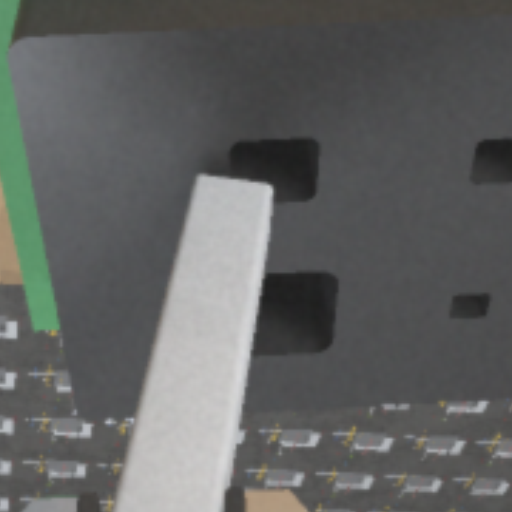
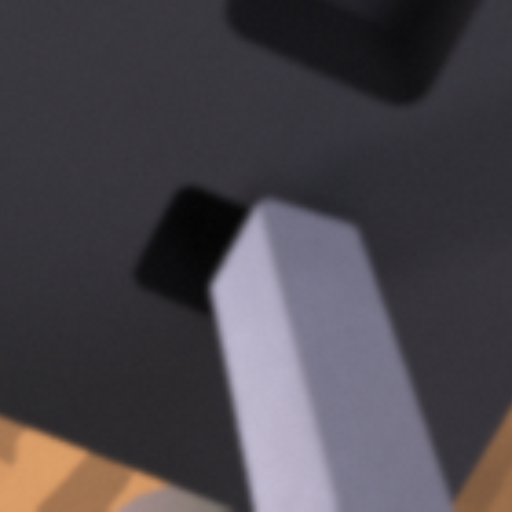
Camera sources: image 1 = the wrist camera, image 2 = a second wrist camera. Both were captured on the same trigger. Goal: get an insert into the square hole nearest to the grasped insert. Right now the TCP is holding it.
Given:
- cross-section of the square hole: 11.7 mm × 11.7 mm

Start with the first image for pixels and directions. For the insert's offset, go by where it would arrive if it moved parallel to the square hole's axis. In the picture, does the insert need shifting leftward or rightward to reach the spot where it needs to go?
It needs shifting rightward.
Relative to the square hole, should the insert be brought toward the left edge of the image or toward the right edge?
It should be brought toward the right edge.
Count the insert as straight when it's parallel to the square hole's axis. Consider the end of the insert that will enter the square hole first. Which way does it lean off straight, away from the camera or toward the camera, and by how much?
Toward the camera, 2.9°
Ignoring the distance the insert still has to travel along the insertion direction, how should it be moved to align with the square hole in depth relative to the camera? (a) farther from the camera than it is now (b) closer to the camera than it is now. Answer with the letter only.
b
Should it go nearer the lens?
Yes
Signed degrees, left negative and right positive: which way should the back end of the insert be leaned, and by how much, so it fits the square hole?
+13.2°
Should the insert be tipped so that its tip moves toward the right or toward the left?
Its tip should move toward the left.
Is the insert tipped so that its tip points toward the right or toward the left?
Its tip points toward the right.
